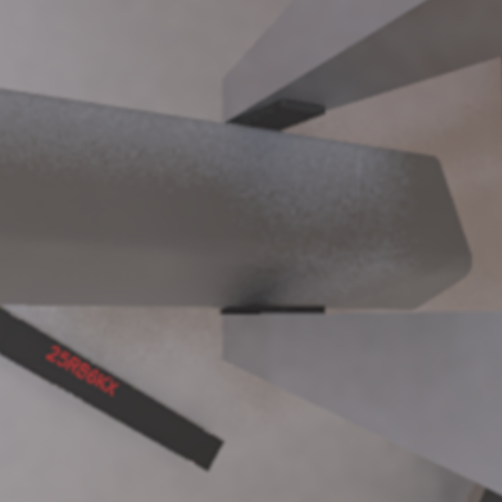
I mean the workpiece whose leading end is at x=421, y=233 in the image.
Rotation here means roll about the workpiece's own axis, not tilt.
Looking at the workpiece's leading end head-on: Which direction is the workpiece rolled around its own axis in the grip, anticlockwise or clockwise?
clockwise
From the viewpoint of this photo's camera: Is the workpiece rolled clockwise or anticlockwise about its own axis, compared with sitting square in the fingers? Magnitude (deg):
24° anticlockwise
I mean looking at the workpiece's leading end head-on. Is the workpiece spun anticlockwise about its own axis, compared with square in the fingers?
no
